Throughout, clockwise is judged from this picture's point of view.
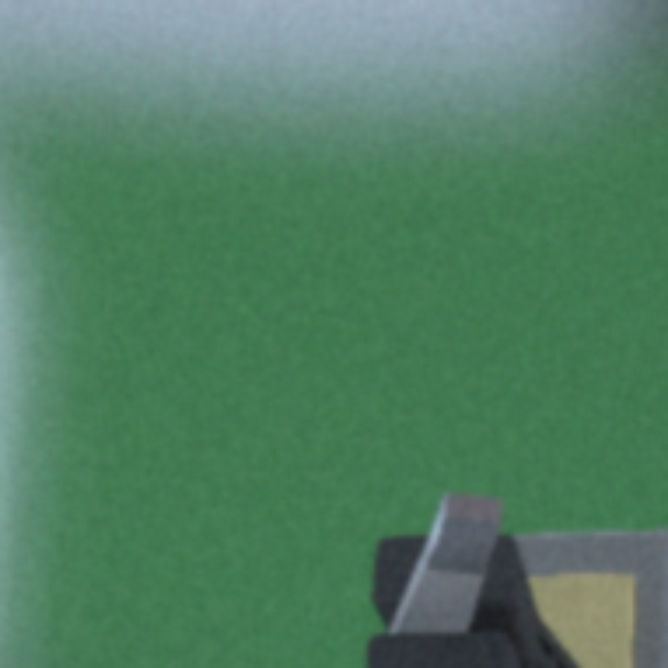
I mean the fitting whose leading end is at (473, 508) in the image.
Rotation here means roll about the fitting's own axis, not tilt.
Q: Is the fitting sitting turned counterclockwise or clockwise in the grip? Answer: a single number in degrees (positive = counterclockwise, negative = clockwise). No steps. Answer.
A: 0
